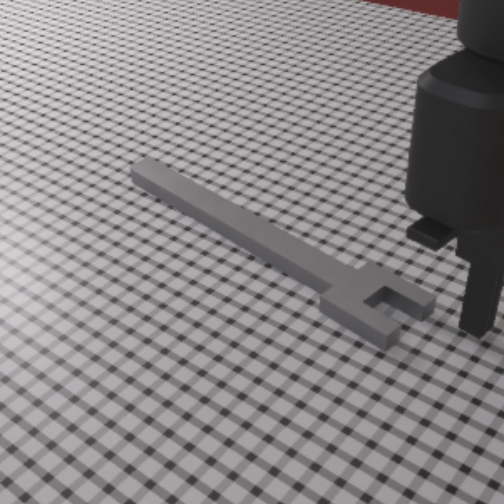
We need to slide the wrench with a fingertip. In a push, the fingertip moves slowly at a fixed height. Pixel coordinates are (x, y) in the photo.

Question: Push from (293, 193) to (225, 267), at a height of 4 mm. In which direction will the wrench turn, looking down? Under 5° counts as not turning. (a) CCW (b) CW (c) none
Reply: a
